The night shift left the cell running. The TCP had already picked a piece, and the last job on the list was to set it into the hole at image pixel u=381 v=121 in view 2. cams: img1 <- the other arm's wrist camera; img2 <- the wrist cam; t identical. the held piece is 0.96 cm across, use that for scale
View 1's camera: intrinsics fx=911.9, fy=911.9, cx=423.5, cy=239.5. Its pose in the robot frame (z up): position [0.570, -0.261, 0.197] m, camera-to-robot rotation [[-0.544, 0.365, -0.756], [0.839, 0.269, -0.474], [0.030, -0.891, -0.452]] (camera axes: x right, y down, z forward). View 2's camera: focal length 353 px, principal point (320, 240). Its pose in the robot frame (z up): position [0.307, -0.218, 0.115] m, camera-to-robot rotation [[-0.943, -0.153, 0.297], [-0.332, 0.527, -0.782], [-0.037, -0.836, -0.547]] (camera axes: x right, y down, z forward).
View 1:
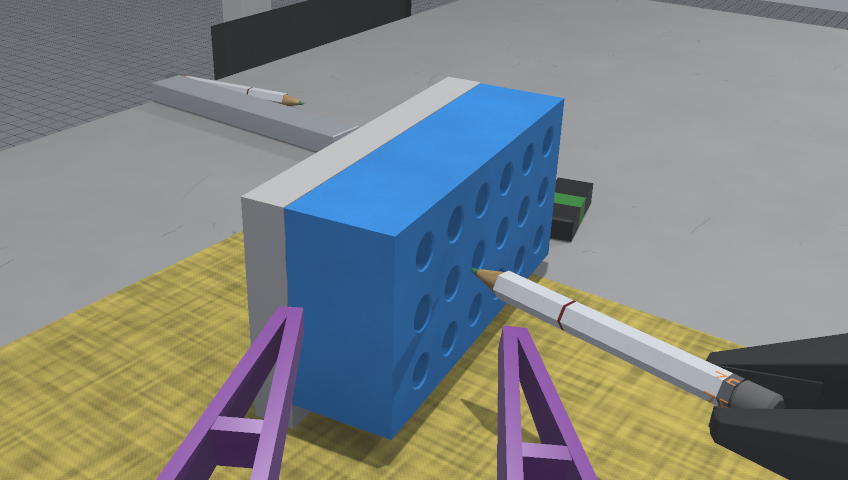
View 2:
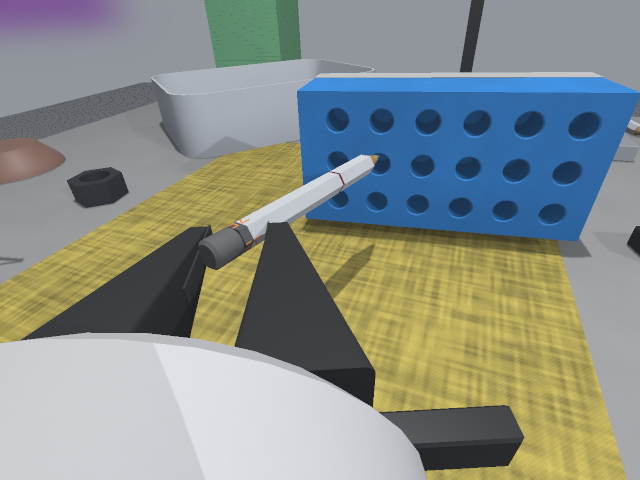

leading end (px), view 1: (472, 269)
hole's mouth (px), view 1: (455, 224)
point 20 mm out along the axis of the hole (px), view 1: (513, 238)
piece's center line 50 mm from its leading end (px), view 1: (592, 327)
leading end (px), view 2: (378, 156)
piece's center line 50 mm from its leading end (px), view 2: (322, 189)
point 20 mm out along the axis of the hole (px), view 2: (377, 133)
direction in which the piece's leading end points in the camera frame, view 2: [0.57, -0.43, 0.70]
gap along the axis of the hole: 7 mm
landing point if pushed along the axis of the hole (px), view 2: (379, 151)
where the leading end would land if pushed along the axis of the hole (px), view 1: (454, 265)

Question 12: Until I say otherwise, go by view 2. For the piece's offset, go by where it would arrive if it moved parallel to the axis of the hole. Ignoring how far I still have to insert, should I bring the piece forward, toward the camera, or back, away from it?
I should bring it forward.
